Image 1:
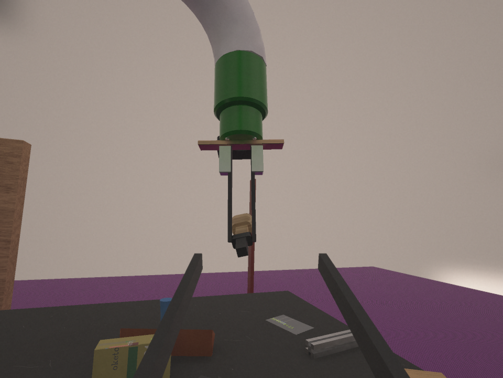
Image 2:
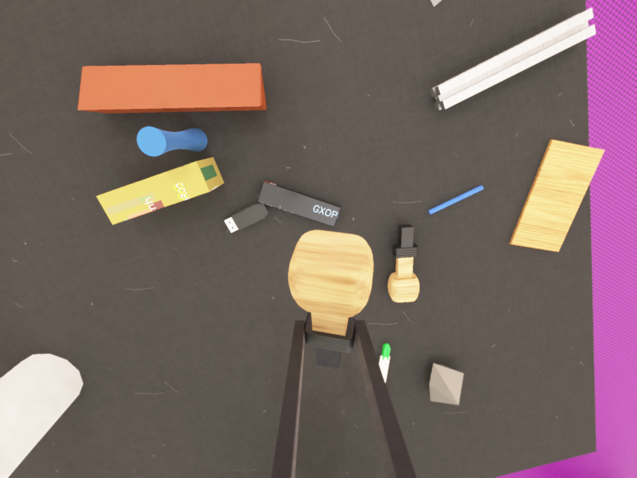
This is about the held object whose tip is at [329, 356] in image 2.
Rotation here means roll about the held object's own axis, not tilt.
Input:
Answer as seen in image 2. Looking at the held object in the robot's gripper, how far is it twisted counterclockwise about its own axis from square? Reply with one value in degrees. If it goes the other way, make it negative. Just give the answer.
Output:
-11.6
